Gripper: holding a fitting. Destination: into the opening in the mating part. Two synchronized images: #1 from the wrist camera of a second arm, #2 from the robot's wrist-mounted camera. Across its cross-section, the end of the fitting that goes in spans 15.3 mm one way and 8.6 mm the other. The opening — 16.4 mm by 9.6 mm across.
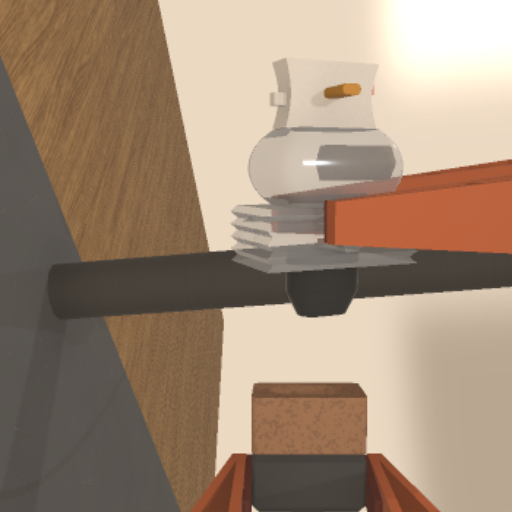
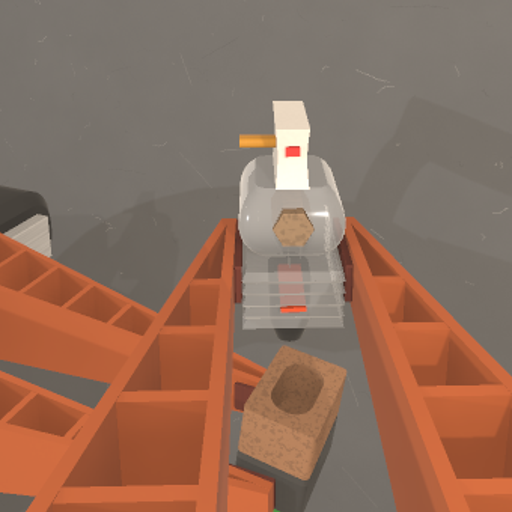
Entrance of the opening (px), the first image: (307, 389)
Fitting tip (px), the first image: (321, 313)
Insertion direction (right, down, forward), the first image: [0.00, 0.99, 0.11]
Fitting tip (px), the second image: (288, 326)
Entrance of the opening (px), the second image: (298, 387)
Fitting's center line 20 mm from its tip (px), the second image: (289, 241)
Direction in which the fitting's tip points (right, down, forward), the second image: [0.00, 0.96, 0.28]
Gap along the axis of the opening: 16.6 mm
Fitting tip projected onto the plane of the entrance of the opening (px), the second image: (277, 388)
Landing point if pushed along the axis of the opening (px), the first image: (320, 393)
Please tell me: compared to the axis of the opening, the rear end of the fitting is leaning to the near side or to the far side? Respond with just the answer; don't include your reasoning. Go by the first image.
Near side
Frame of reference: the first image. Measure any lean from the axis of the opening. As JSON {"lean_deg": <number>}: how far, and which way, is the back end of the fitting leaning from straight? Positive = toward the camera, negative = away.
{"lean_deg": 8}
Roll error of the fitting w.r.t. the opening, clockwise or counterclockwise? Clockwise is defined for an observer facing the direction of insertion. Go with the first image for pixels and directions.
Counterclockwise
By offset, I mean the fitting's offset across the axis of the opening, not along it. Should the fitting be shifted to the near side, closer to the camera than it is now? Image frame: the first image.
No
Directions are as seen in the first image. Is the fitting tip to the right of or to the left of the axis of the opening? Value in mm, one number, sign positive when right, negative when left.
2.8
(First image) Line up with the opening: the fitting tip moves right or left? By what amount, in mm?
2.8 mm left
